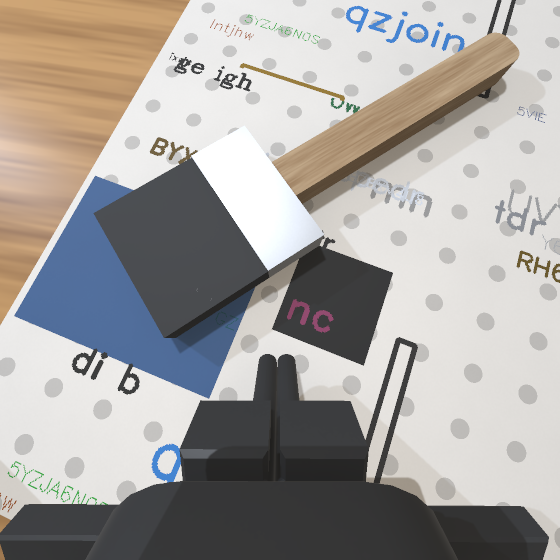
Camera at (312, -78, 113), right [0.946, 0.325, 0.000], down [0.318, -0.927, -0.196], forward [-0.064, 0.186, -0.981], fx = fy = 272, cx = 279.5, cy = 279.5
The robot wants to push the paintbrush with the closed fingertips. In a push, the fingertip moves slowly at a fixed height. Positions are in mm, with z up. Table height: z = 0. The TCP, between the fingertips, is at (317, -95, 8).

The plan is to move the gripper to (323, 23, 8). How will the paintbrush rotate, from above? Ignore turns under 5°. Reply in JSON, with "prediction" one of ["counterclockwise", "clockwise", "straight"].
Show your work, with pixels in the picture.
The push goes from (277, 382) to (376, 123).
In the picture, it goes mostly up.
The center of mass is at (286, 184).
The push's line passes right of the center of mass.
Pushing up, right of the center of mass, turns it counterclockwise.
Answer: {"prediction": "counterclockwise"}

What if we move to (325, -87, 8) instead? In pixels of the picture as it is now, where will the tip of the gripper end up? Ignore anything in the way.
(306, 369)

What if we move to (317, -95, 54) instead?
(274, 422)

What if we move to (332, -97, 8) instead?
(314, 405)
